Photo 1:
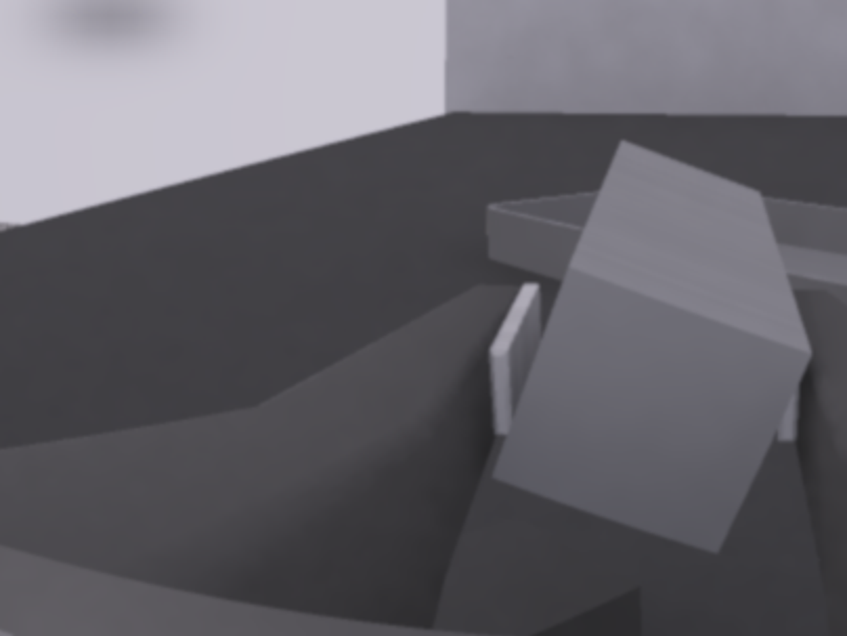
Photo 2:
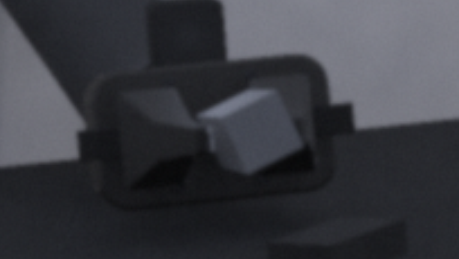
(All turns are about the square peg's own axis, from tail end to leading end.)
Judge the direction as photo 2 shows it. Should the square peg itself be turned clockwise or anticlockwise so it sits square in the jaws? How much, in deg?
20° clockwise
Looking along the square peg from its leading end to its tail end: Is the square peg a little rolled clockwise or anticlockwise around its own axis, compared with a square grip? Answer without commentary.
Anticlockwise
